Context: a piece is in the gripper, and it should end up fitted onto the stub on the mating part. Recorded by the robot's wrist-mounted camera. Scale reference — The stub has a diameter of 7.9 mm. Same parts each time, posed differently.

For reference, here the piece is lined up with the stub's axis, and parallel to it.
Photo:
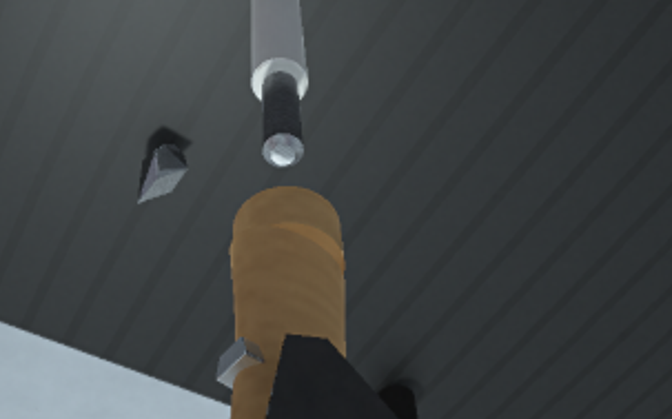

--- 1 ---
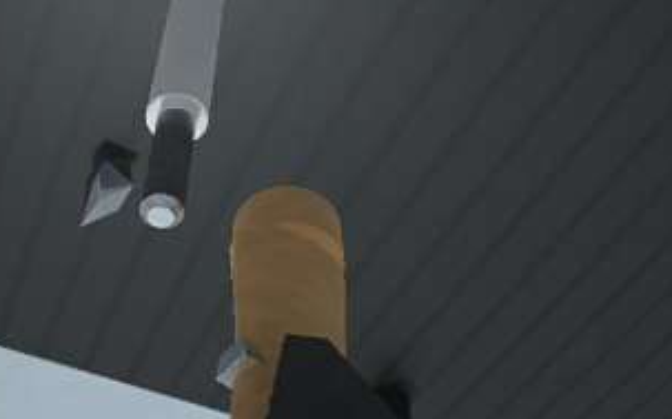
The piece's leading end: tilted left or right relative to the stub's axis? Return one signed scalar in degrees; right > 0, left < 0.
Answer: -1
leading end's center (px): (286, 229)
